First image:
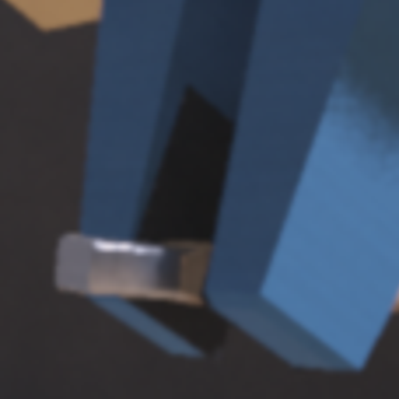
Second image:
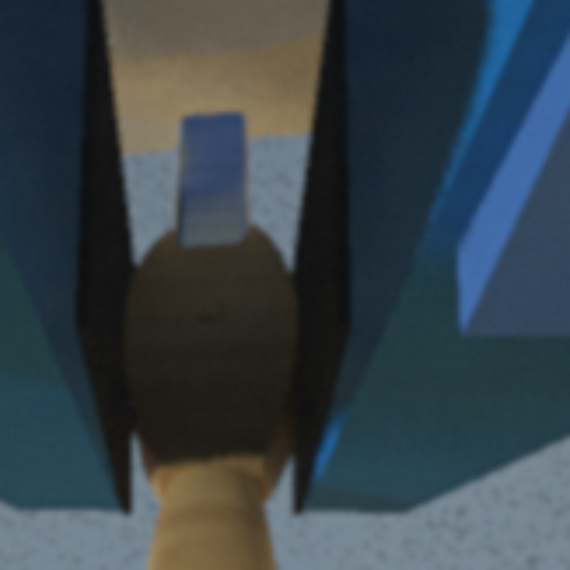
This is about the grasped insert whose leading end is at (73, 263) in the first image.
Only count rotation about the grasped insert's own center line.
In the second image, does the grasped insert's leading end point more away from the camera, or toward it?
away
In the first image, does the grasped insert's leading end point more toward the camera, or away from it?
toward
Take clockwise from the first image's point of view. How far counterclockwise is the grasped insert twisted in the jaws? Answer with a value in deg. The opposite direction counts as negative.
-5
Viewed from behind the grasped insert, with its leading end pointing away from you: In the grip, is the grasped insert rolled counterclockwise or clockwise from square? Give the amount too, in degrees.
counterclockwise, 5 degrees
